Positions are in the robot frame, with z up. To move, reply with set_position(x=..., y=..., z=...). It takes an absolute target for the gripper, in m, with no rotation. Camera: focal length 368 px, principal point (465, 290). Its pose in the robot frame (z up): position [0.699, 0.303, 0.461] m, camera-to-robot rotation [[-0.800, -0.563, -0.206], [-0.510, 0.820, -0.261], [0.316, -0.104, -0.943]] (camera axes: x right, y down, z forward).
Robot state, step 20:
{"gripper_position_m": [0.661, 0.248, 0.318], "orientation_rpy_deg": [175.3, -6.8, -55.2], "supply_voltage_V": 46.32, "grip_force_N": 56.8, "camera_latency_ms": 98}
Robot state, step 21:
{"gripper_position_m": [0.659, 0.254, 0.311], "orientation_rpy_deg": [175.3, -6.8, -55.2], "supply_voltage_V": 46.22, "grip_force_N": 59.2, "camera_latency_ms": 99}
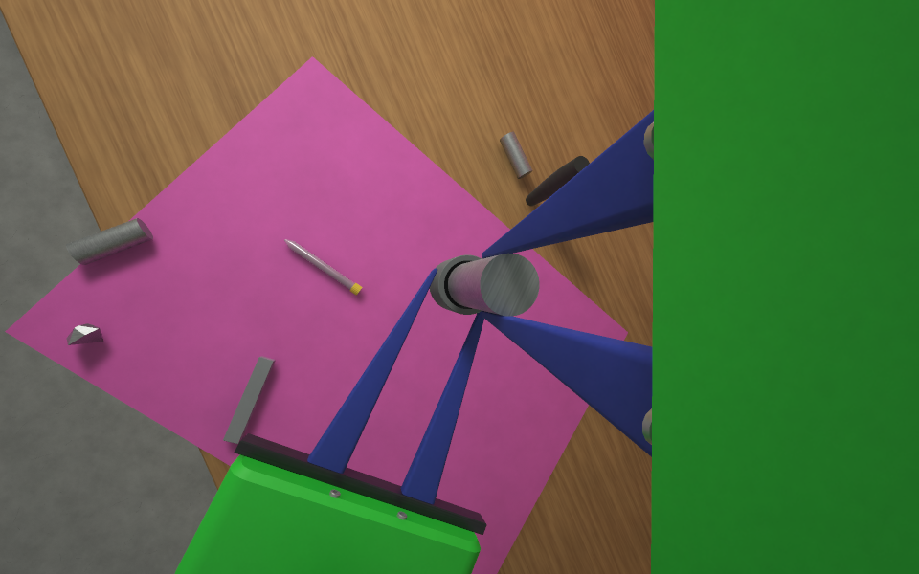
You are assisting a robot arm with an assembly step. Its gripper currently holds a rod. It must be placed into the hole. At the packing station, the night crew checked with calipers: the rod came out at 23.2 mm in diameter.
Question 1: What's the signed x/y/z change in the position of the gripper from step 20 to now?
[-0.002, 0.006, -0.007]
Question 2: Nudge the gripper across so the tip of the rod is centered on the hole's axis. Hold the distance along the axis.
set_position(x=0.660, y=0.254, z=0.311)
